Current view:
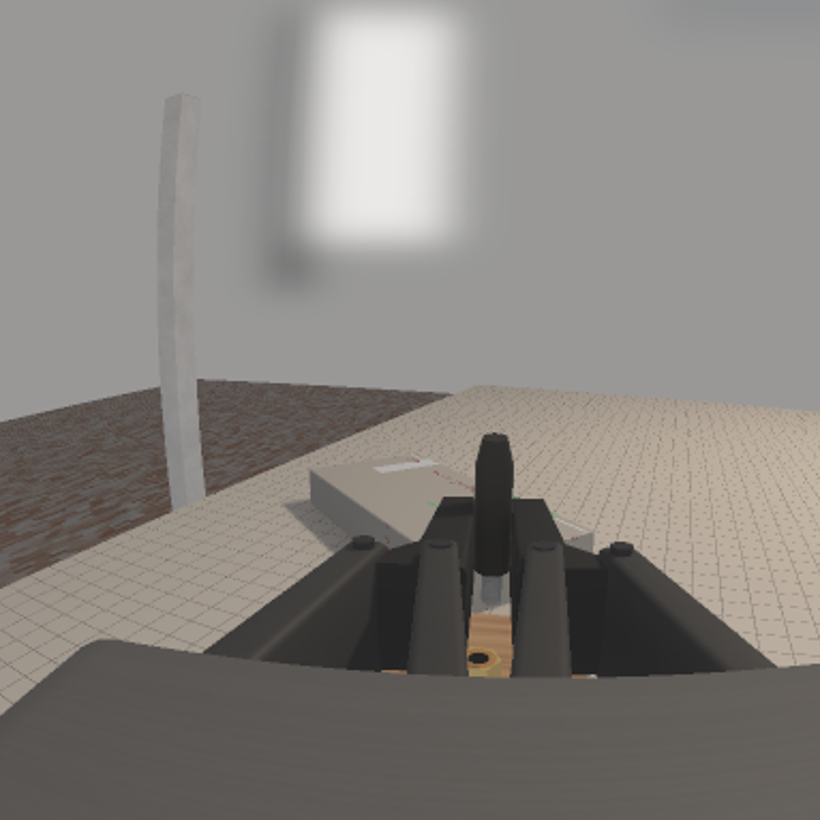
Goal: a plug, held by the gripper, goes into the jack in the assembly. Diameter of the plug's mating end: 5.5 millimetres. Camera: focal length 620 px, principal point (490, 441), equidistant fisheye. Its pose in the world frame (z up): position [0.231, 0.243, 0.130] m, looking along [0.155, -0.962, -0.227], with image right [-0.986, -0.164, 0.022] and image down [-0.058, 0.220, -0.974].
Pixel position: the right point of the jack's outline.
(489, 658)

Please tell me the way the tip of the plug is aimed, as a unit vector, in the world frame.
[0.02, -0.12, -0.99]

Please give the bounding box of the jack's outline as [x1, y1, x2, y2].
[467, 652, 489, 664]

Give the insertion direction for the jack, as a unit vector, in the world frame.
[0.00, 0.00, -1.00]

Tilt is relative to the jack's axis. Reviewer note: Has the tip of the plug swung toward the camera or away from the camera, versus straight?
The tip has swung 7° away from the camera.

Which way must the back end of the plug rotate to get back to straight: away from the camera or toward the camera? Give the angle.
Away from the camera, 7°

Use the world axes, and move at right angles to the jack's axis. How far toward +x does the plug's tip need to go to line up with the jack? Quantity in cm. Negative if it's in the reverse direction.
0.26

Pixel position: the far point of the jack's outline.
(478, 652)

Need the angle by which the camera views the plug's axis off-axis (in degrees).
55 degrees

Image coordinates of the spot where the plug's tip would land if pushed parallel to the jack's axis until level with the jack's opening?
(489, 652)

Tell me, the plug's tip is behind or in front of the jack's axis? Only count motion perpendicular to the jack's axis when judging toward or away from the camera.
Behind

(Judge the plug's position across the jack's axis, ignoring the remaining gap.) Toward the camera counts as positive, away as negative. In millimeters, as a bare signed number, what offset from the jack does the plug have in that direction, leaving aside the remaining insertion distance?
-3.1

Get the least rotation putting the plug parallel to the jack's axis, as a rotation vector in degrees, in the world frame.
[7, 1, 0]

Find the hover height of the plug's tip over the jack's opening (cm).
1.69 cm

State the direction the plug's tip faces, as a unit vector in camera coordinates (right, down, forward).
[-0.02, 0.94, 0.35]

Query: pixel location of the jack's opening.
(478, 658)

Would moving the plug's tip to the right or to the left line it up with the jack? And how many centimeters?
Left, 0.31 cm

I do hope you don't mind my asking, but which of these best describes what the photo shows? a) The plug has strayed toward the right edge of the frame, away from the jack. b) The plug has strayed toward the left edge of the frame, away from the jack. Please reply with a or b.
a

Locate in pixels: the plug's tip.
(491, 601)

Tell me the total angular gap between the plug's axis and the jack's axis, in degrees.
7 degrees
